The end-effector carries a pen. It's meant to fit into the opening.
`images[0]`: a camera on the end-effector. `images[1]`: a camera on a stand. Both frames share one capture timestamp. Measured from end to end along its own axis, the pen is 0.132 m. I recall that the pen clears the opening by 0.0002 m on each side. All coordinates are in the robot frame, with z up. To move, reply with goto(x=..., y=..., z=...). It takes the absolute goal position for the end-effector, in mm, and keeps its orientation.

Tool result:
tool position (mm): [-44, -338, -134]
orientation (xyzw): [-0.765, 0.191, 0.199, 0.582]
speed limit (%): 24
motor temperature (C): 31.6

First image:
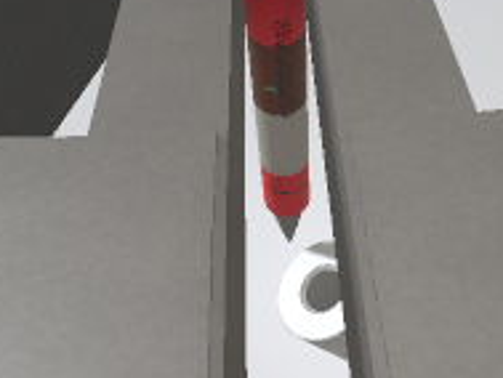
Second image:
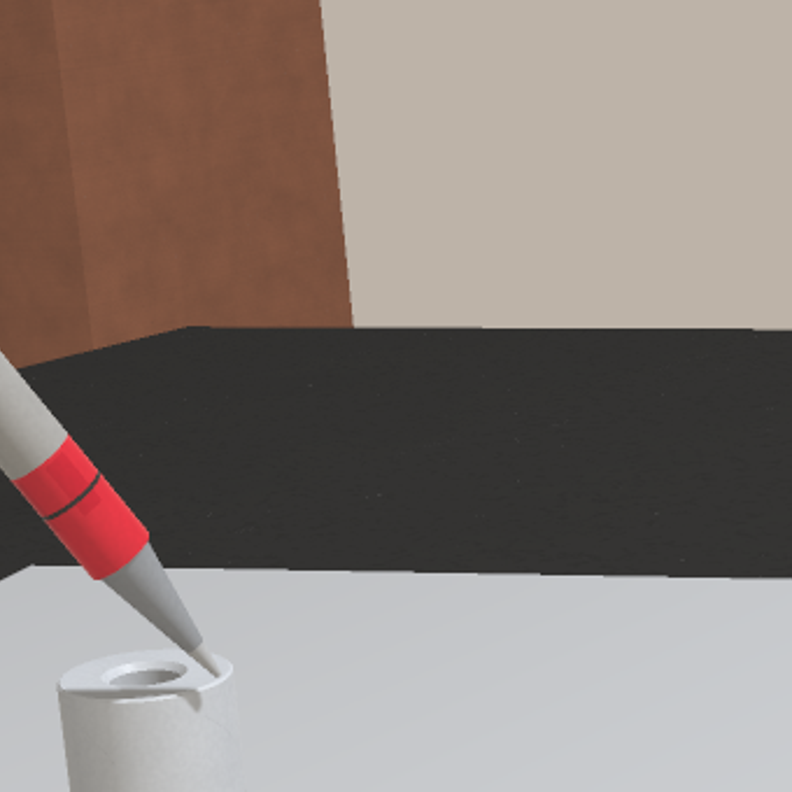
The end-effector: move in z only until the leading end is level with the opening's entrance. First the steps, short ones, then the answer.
Now at [-44, -338, -134]
Move by [0, 0, -2]
x: -44 + 0 = -44
y: -338 + 0 = -338
z: -134 - 2 = -136
So: goto(x=-44, y=-338, z=-136)
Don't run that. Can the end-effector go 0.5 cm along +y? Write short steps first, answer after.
Now at [-44, -338, -134]
Move by [0, 5, 0]
x: -44 + 0 = -44
y: -338 + 5 = -333
z: -134 + 0 = -134
So: goto(x=-44, y=-333, z=-134)
